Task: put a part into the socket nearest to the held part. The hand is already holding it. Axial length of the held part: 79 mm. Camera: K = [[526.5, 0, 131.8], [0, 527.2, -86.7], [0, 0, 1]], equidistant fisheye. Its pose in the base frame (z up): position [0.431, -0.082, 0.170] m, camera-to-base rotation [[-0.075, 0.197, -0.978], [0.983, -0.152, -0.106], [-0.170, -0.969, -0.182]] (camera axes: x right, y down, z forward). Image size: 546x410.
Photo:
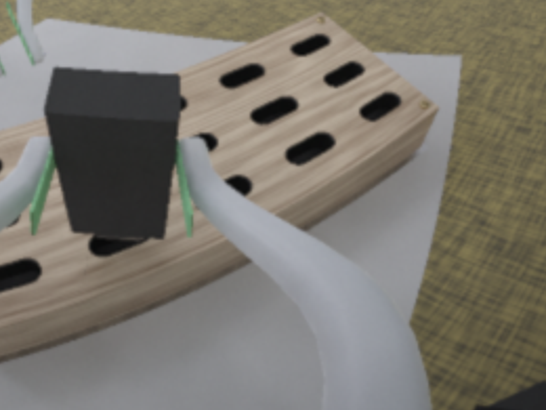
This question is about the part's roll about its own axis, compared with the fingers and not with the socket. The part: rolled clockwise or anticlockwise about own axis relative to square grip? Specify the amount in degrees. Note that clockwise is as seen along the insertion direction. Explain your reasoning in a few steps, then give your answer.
Across its leading end, its midline runs from (92, 228) to (147, 232)
Square in the fingers, that would run from (91, 230) to (147, 230)
So it's rolled about 4° clockwise
Answer: clockwise, 4°

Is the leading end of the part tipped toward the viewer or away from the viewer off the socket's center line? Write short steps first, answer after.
If it were straight, the part would be seen about 29° from end-on
It's seen about 23° from end-on
Its tail end leans 29 - 23 = 6° toward the viewer, so its leading end points away from the viewer
Answer: away

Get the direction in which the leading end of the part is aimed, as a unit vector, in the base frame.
[-0.36, -0.19, -0.91]

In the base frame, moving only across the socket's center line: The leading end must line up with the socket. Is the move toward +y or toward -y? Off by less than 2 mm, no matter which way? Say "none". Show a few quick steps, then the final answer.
Move to the right ≈ 0.0 mm, along [-0.19, 0.98, -0.09]
Move away from the viewer ≈ 0.1 mm, along [-0.95, -0.15, 0.29]
y: 0.0 × 0.98 + 0.1 × -0.15 = 0.0 mm
Answer: none

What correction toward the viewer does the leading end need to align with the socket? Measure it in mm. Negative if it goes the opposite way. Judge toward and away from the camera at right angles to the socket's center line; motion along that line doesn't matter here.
-0.1

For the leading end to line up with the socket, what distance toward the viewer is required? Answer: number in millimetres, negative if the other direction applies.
-0.1

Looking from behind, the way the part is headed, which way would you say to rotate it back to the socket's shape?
Counterclockwise.

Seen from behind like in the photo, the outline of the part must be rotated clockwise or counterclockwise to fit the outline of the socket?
counterclockwise

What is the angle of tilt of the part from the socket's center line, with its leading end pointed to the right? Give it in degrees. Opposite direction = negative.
-2

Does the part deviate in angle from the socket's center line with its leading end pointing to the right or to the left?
left
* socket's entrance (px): (120, 237)
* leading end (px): (119, 230)
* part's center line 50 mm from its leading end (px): (116, 158)
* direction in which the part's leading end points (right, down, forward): [0.00, 0.84, 0.54]
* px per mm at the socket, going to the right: 2.9
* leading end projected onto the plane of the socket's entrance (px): (120, 238)
